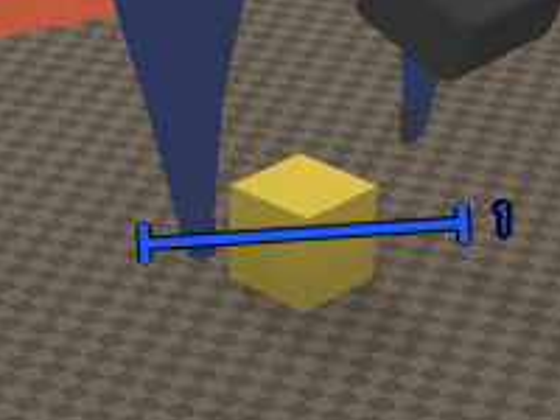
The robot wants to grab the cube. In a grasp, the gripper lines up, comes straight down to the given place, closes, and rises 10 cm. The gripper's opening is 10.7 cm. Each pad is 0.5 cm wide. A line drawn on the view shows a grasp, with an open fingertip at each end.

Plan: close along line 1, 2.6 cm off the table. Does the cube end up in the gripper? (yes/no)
no
